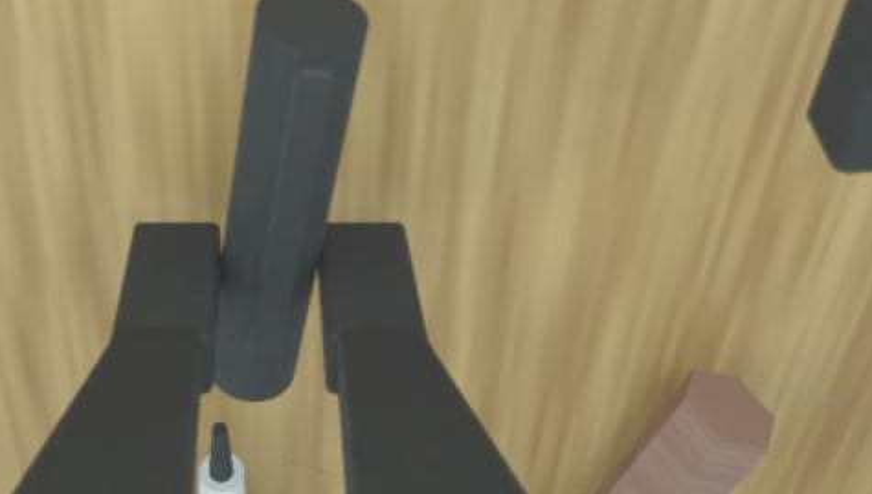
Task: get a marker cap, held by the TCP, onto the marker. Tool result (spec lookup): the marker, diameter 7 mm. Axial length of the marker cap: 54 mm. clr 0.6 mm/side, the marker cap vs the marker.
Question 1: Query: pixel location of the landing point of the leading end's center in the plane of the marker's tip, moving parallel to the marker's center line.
(251, 434)
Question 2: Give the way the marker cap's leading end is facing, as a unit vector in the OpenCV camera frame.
[-0.12, 0.79, 0.60]
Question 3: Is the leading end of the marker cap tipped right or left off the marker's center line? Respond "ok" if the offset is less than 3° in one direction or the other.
Left
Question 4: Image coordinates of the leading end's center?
(250, 366)
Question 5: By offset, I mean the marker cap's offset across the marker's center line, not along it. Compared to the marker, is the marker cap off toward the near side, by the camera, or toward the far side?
Toward the near side, 1.1 mm.
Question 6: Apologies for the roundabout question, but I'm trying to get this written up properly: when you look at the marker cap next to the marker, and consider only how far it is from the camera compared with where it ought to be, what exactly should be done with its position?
Move it farther from the camera
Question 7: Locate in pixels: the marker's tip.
(219, 428)
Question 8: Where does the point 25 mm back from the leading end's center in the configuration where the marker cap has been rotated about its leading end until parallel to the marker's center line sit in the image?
(248, 222)
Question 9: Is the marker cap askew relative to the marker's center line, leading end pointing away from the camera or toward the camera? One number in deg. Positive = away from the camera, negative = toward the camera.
1.5
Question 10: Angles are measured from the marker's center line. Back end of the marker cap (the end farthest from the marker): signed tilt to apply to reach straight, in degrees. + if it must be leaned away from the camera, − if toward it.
1.5°
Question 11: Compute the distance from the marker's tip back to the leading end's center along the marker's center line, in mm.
13.9 mm
